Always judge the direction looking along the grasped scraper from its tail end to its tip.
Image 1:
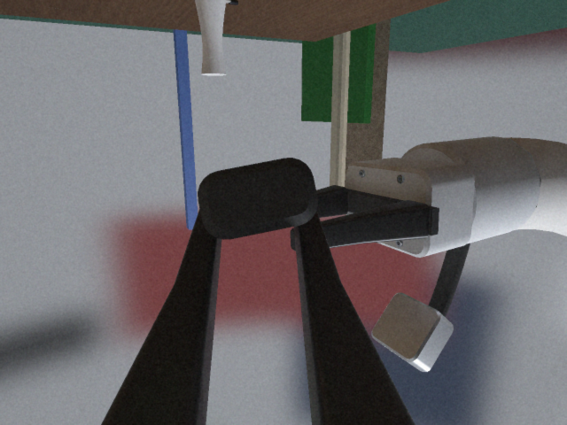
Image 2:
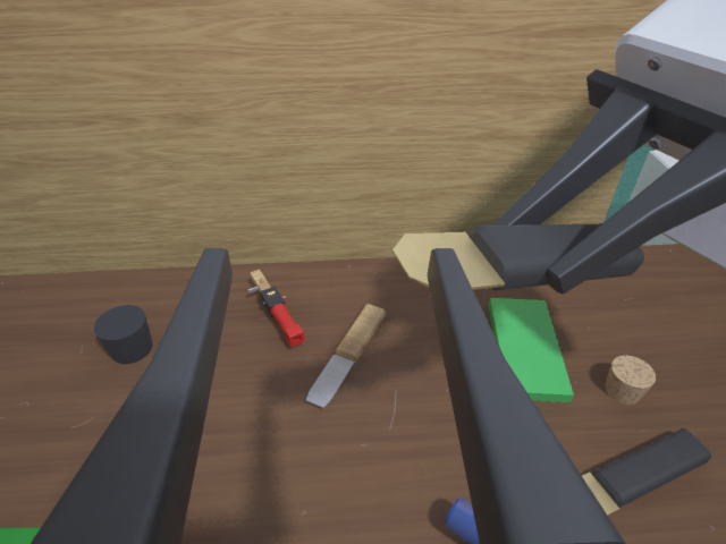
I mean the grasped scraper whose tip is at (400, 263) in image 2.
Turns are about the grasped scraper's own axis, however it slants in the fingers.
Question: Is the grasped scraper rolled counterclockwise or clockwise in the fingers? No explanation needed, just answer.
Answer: counterclockwise
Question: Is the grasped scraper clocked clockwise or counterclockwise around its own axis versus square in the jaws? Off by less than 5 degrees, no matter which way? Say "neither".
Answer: counterclockwise
